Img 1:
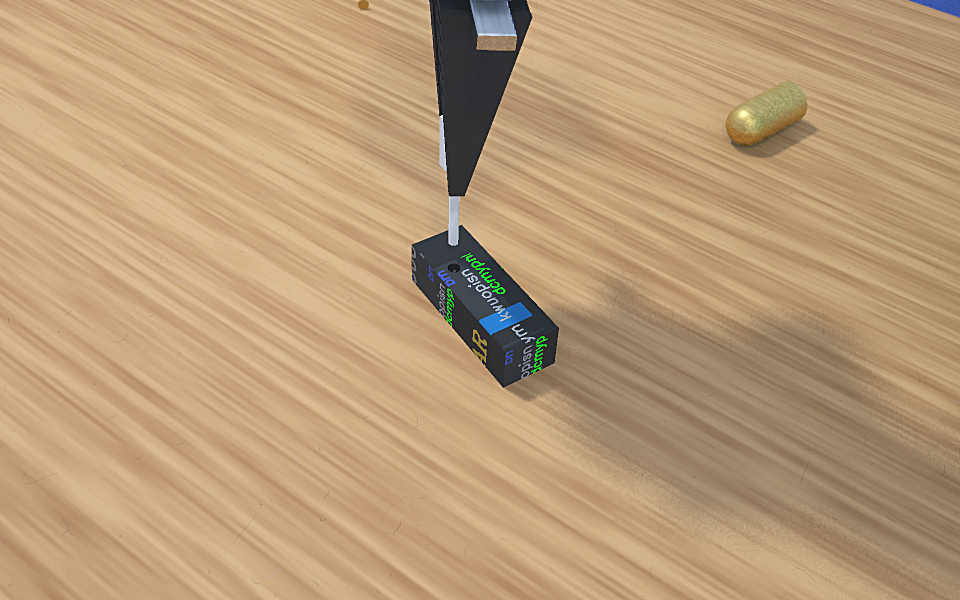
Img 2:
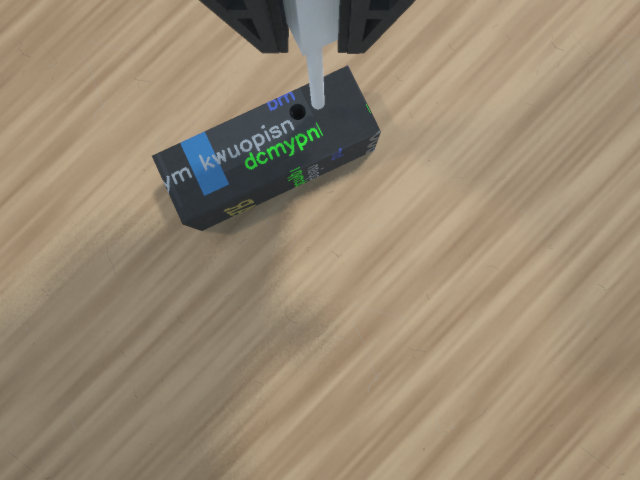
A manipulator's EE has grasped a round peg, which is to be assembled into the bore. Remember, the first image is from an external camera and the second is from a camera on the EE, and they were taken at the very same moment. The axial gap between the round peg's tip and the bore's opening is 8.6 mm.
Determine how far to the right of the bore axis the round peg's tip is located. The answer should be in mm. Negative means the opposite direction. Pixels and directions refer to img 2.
7.4

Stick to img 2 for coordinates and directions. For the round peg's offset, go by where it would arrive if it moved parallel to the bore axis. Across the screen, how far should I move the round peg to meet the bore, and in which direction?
7.4 mm to the left

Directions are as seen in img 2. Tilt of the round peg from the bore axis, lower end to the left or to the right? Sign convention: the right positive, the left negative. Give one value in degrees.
0

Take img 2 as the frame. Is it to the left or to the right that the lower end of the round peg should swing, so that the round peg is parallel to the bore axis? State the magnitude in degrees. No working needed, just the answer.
0°

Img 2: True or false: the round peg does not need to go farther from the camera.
False

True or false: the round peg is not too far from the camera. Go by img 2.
True

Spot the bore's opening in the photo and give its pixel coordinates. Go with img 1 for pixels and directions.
(454,268)

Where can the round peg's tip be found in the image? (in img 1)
(453,242)

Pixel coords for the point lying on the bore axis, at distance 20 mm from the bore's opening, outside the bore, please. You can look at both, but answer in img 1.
(454,234)

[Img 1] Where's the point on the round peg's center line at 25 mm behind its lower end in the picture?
(454,199)

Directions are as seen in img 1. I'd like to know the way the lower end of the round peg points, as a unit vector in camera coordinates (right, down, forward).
[-0.04, 0.71, 0.71]

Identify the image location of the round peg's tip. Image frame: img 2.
(318,103)

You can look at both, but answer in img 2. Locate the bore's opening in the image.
(297,111)

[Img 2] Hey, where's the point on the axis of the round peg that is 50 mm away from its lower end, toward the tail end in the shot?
(311,9)

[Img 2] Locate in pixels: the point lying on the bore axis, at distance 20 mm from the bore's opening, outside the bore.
(292,86)

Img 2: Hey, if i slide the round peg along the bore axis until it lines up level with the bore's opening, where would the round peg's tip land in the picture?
(318,112)

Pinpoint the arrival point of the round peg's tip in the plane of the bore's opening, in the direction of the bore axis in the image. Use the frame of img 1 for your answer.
(453,256)

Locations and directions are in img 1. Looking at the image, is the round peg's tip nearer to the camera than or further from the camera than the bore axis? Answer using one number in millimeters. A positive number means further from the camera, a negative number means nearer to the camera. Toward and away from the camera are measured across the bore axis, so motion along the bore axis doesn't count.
7.5

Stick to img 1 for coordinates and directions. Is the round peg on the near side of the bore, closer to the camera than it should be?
No
